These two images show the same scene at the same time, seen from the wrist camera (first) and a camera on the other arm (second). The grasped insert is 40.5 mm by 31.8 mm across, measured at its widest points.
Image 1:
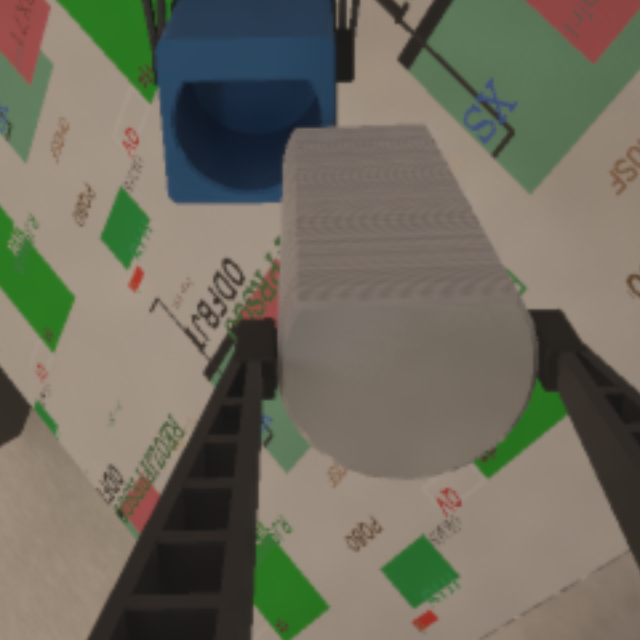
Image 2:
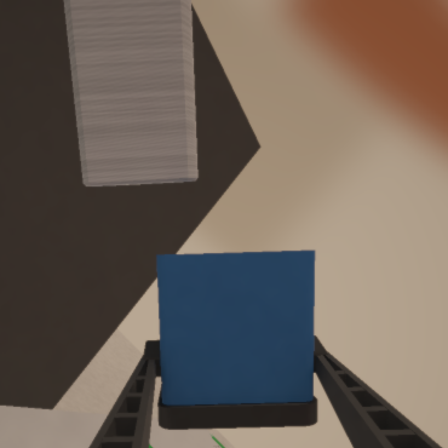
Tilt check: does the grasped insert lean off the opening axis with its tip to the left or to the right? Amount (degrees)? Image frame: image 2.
right, 1°
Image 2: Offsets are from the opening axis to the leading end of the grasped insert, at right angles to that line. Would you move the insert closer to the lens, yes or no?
Yes
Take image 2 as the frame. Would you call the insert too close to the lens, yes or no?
No
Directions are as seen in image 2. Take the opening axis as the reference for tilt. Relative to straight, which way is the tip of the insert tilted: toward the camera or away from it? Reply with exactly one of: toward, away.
away
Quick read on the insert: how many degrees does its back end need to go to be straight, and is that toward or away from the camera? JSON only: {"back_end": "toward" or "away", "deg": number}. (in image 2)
{"back_end": "away", "deg": 8}
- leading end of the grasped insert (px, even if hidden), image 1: (360, 168)
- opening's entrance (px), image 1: (248, 124)
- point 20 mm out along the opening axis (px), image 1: (244, 150)
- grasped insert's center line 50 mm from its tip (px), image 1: (374, 228)
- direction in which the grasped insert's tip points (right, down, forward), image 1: [0.02, -0.37, 0.93]
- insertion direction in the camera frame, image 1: [0.04, -0.50, 0.87]
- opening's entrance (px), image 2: (229, 252)
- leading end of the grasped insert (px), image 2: (141, 183)
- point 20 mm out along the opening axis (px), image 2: (228, 194)
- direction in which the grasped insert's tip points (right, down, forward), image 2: [0.05, 0.96, 0.29]
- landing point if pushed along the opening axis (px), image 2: (144, 255)
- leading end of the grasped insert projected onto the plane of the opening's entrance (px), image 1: (356, 134)
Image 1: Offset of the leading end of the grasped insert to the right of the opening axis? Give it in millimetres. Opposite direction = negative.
31
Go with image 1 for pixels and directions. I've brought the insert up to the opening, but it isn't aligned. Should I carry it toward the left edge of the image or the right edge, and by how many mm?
The left edge, 31 mm
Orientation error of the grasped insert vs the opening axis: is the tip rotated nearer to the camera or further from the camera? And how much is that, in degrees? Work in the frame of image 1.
further, 8°
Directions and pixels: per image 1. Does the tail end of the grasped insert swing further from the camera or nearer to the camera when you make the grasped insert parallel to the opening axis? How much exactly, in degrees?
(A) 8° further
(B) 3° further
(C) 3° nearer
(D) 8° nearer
A
